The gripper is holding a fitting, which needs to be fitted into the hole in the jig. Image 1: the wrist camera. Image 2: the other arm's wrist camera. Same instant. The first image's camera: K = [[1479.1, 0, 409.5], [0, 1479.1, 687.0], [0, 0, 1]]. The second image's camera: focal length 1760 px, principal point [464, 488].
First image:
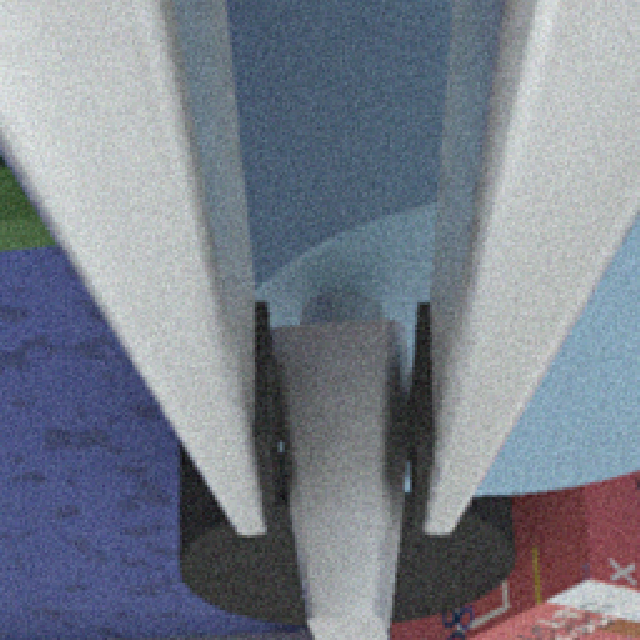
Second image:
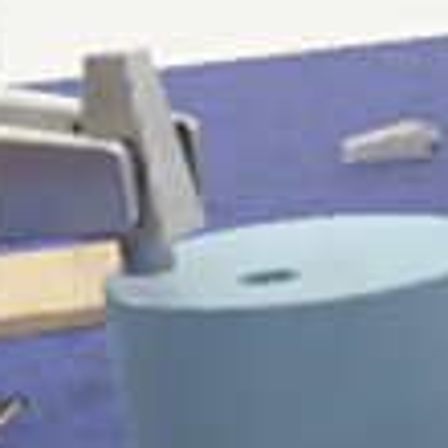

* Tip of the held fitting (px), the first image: [342, 312]
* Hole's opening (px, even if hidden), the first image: [388, 389]
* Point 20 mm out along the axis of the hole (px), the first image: [398, 592]
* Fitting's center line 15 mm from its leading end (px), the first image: [345, 481]
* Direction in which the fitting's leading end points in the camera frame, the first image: [-0.03, -0.96, 0.29]
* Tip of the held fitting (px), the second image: [149, 270]
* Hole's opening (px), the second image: [268, 277]
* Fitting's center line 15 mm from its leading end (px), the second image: [131, 153]
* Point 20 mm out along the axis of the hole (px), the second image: [247, 116]
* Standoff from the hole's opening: 1.5 mm
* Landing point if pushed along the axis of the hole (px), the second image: [150, 281]
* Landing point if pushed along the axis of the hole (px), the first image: [341, 297]

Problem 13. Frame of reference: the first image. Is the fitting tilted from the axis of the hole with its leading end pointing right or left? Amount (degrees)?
Right, 1°

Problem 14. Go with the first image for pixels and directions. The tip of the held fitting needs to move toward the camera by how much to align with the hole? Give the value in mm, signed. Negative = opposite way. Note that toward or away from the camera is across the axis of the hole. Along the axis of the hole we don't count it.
-15.5

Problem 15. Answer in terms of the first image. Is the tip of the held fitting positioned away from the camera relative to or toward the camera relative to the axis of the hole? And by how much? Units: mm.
Toward, 15.5 mm
